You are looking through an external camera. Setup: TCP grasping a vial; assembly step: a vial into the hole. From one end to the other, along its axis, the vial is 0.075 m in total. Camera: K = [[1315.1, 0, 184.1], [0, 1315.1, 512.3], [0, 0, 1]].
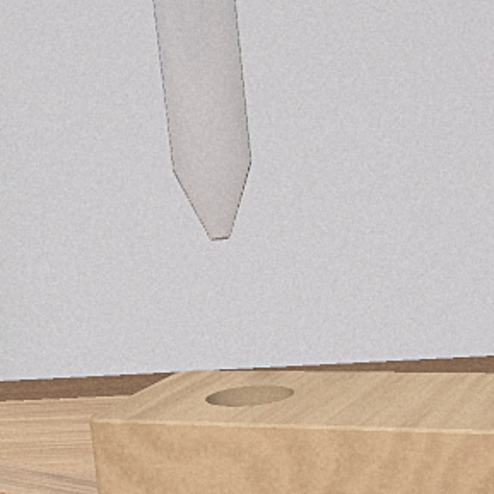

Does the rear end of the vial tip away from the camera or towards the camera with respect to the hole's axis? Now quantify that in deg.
2 degrees towards
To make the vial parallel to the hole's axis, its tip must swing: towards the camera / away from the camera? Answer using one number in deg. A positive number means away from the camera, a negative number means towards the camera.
-2
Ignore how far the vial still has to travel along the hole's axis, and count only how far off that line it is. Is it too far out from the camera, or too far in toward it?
Too far in toward the camera, 18.0 mm.
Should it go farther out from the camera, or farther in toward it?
Farther out from the camera, 18.0 mm.
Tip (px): (220, 238)
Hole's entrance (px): (249, 395)
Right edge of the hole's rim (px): (294, 391)
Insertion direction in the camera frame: [0.09, 0.95, 0.30]
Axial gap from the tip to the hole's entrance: 0.0287 m
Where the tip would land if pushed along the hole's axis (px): (235, 422)
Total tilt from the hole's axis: 3 degrees
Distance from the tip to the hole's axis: 0.0182 m
